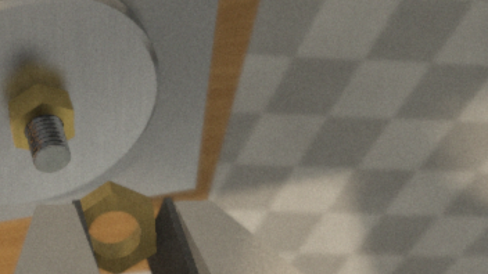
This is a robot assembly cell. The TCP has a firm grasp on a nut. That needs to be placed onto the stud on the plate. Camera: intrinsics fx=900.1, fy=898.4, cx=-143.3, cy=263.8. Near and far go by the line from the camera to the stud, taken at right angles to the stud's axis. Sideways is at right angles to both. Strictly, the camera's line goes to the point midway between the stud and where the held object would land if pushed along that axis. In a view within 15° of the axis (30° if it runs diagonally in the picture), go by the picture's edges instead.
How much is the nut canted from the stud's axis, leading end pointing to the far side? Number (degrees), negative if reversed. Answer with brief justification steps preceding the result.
If it were straight, the nut would be seen about 50° from end-on
It's seen about 22° from end-on
Its rear end leans 50 - 22 = 28° to the near side, so its leading end points to the far side
So: 28

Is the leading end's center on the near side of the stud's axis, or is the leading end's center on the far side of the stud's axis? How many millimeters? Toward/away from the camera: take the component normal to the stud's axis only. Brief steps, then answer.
Leading end at [111, 220], stud at [52, 160]
Gap along the axis ≈ 23.1 mm
Pushed straight on, it lands at [74, 103]
Its miss has a component of 47.3 px to the near side
Scale that way ≈ 4.81 px/mm
Offset = 47.3 / 4.81 = 9.8 mm
So: 9.8 mm to the near side
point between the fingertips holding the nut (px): [112, 224]
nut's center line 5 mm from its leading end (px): [114, 234]
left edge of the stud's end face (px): [34, 165]
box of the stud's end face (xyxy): [33, 146, 71, 173]
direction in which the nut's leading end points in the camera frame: [0.17, -0.40, 0.90]
